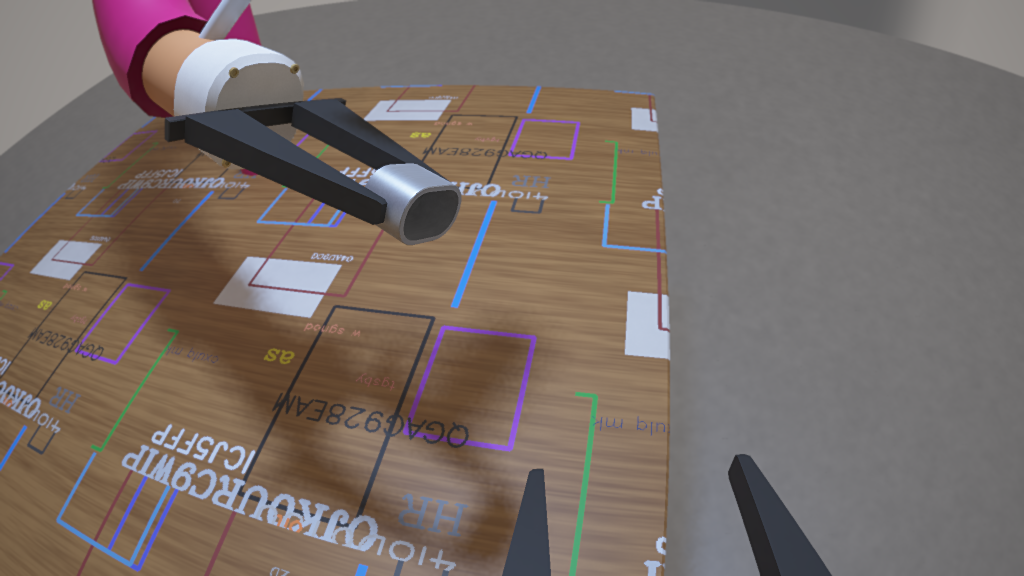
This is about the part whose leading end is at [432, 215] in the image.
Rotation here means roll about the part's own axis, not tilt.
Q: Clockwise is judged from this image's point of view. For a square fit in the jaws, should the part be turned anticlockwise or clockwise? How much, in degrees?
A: anticlockwise, 6°

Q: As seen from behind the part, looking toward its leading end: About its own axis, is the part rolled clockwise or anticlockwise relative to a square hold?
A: anticlockwise

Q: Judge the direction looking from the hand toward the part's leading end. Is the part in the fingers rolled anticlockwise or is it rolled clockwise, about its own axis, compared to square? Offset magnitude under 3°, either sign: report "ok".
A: anticlockwise

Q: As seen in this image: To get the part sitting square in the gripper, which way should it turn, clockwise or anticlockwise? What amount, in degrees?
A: anticlockwise, 6°
